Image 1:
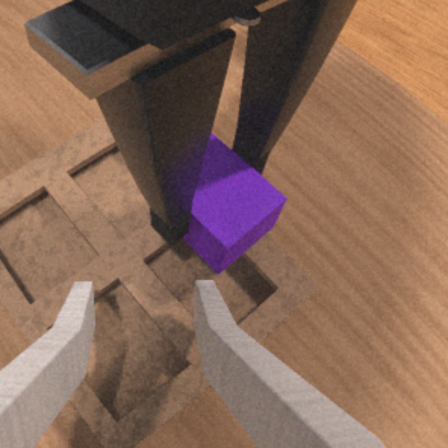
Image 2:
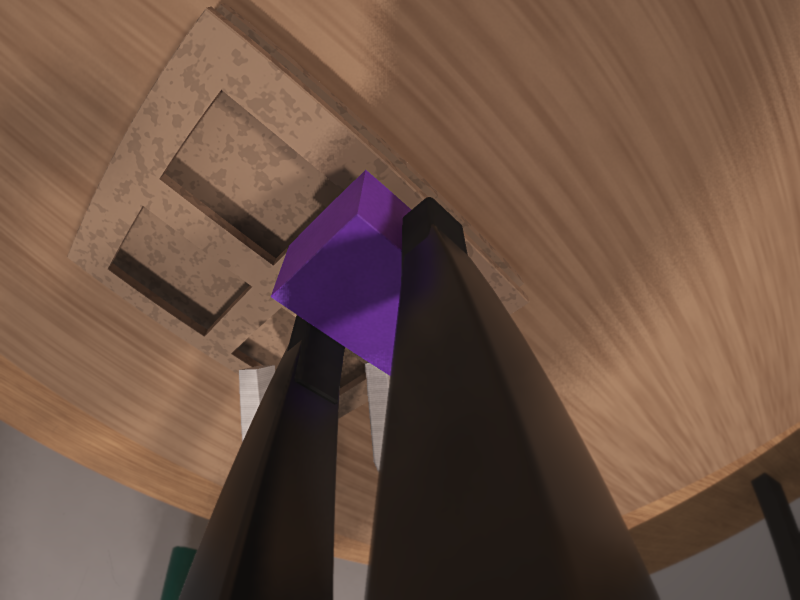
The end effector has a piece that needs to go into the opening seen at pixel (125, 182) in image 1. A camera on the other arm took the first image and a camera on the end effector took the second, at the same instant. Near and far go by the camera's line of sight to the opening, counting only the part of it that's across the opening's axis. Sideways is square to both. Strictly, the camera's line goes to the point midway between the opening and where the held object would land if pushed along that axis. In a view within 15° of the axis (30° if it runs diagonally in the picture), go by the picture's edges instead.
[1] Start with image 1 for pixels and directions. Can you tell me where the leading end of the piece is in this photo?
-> (210, 215)
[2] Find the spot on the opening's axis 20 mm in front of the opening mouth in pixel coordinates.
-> (122, 153)
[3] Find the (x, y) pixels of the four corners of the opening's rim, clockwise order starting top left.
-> (66, 171), (125, 134), (187, 194), (124, 239)
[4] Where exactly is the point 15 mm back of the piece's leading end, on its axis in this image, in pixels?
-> (215, 193)
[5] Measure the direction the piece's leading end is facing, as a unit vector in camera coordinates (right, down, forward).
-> [0.02, 0.50, 0.87]
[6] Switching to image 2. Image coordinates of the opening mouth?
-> (247, 185)
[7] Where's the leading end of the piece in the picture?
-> (382, 255)
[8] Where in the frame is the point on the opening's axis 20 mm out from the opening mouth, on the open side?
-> (222, 224)
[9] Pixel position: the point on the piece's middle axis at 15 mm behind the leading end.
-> (379, 292)
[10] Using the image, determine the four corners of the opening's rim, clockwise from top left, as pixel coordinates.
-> (221, 89), (347, 194), (273, 265), (159, 178)
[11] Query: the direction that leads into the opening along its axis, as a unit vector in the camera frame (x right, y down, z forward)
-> [0.01, -0.64, 0.77]
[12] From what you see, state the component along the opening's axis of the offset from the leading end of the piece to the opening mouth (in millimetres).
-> 7.7 mm
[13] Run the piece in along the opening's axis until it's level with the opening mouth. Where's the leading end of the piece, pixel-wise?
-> (383, 239)
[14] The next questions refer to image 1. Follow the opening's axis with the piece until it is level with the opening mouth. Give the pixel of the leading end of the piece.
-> (208, 225)
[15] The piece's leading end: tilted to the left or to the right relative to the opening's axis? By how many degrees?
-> 0.0 degrees
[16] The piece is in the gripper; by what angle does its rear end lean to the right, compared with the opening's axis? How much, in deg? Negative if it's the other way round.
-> 0.0
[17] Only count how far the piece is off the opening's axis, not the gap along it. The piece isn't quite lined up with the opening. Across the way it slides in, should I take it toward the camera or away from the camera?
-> away
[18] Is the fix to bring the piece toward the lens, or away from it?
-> Away from the lens, 18.4 mm.
